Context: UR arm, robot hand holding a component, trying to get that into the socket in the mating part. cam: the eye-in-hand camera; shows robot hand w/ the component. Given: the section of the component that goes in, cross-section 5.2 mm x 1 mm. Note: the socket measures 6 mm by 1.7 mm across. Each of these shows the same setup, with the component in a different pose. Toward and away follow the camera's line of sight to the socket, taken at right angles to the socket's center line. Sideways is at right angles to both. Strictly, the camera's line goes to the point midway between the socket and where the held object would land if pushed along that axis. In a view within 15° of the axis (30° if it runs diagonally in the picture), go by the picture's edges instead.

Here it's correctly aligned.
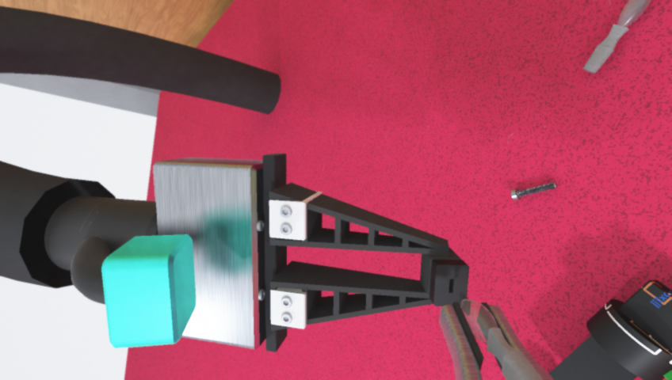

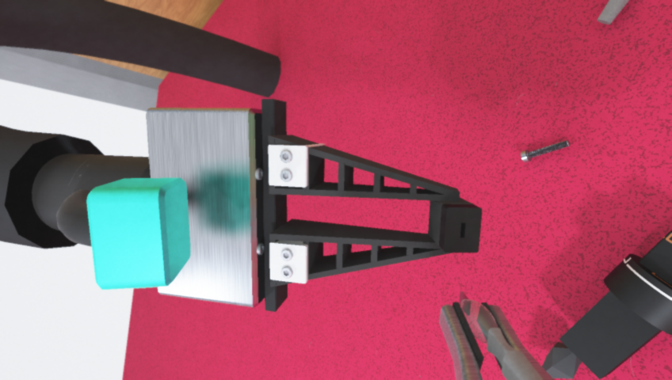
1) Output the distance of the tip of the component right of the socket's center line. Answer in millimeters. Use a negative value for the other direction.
-1.3
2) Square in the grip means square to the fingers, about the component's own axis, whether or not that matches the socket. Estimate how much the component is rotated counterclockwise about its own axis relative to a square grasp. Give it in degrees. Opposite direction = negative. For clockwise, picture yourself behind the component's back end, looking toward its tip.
0
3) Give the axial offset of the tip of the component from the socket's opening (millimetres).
5.0

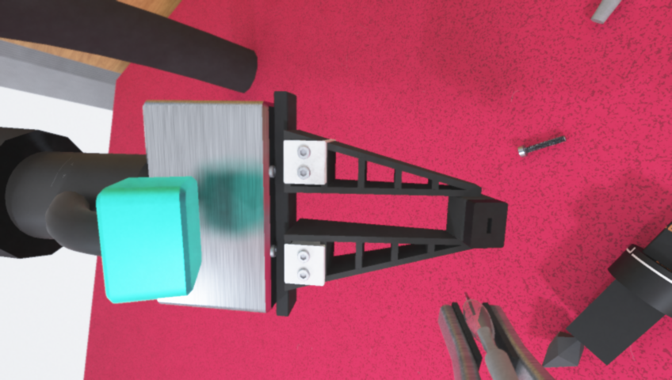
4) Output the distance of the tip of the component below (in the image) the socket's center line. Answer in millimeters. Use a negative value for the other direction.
26.7
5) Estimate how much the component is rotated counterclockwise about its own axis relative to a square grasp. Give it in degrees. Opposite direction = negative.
23
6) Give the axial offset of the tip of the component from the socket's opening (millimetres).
3.3

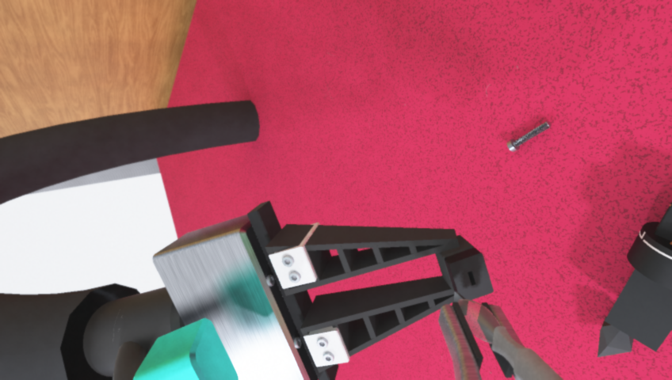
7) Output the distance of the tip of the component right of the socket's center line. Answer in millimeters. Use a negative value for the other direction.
-9.6
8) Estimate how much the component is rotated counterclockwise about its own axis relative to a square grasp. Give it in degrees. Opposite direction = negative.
-3
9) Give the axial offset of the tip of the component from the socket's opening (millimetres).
5.7

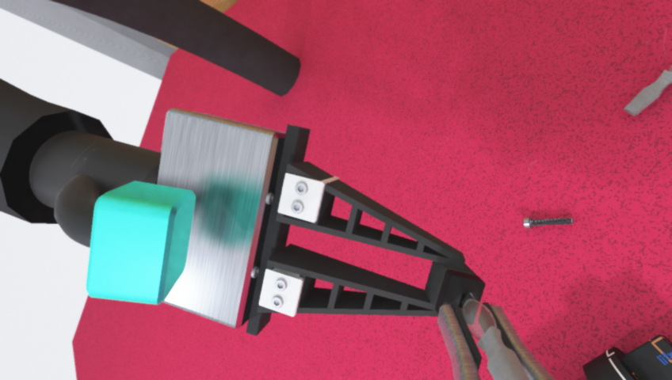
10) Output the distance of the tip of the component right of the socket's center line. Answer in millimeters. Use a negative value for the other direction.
1.7
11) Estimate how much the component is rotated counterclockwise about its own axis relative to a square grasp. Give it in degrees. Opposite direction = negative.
-31
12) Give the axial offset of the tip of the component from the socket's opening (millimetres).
0.3

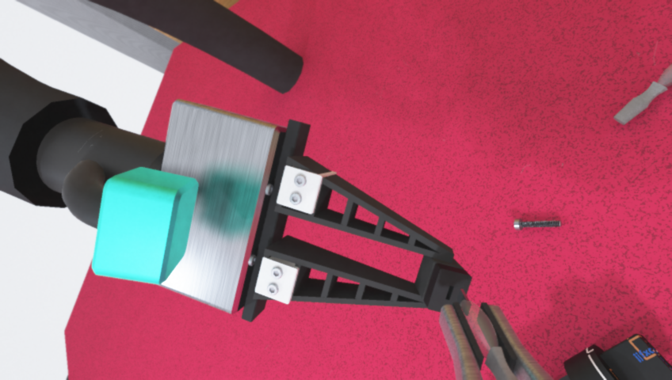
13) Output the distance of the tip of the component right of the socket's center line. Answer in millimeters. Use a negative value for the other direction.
2.8
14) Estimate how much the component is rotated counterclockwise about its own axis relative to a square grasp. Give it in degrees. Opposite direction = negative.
-4
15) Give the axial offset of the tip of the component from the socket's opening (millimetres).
7.7
